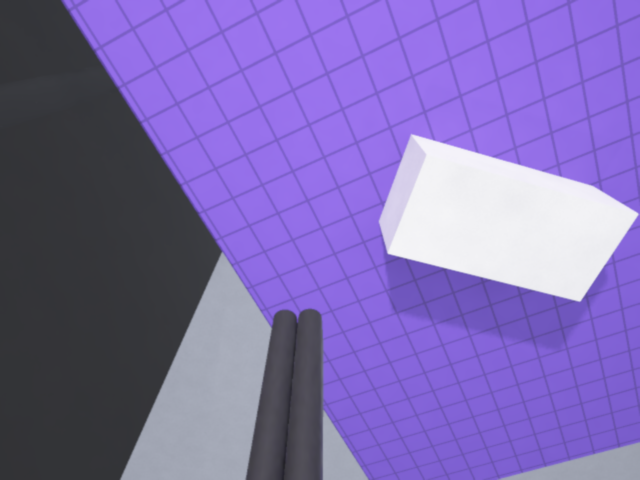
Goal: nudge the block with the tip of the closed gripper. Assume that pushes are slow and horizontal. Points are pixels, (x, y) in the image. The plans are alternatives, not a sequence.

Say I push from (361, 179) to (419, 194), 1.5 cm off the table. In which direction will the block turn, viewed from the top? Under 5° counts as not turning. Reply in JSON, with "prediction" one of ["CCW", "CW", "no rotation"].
{"prediction": "no rotation"}

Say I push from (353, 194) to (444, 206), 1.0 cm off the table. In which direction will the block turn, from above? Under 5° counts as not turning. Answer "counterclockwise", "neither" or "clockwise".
neither

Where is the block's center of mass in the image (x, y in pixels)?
(495, 218)

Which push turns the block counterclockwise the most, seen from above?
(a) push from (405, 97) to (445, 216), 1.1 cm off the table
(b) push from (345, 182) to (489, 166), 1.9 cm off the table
(a)

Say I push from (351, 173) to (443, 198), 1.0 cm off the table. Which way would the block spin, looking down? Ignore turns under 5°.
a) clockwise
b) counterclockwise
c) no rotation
c
